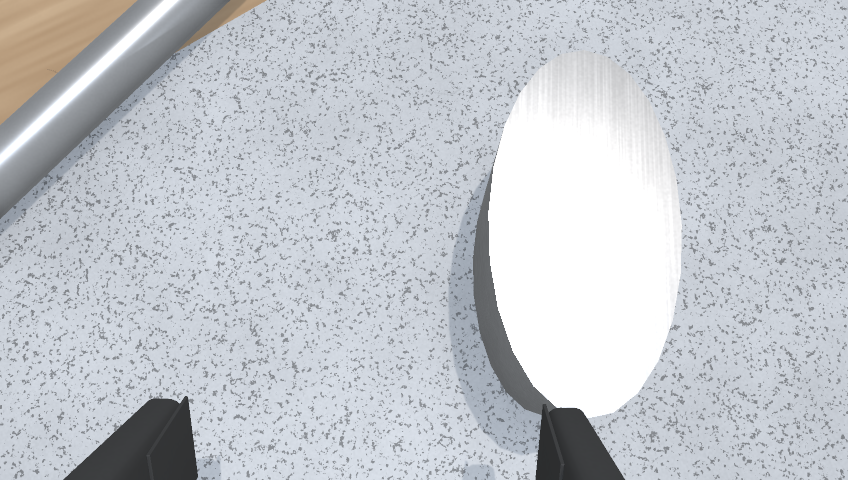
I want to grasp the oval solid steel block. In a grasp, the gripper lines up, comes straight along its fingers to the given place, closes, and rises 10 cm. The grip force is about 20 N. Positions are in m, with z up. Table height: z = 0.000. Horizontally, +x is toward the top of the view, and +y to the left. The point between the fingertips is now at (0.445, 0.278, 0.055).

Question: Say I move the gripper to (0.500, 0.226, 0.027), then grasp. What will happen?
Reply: It's held firmly, and lifts cleanly.
